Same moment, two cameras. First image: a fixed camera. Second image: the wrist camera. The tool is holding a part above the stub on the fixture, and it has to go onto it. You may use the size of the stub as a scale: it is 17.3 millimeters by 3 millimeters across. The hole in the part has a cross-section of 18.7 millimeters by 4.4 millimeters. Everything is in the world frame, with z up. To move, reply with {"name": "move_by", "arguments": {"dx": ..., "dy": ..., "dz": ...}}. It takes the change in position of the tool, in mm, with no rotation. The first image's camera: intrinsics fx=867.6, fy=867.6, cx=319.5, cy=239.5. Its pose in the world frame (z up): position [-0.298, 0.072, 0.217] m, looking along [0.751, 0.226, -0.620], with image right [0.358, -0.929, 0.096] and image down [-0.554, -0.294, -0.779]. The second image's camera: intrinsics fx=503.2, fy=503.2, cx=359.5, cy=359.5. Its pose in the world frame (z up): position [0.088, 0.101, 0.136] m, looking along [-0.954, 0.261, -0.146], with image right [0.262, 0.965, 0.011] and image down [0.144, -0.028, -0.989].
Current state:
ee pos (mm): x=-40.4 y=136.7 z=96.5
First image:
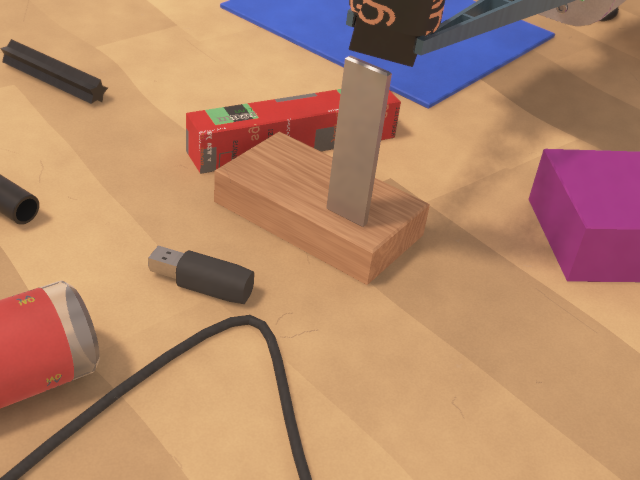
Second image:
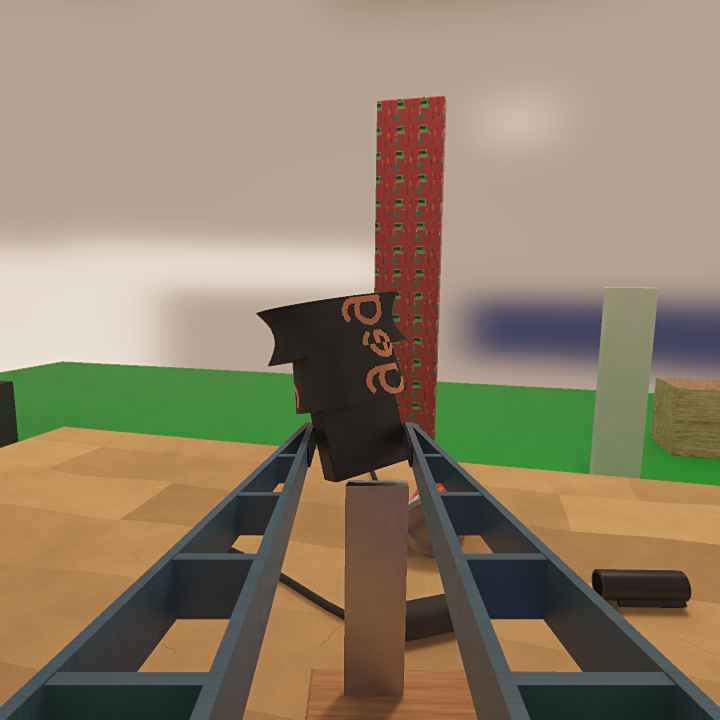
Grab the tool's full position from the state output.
x=-40.4 y=136.7 z=96.5
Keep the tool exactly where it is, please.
{"name": "move_by", "arguments": {"dx": 0.0, "dy": 0.0, "dz": 0.0}}
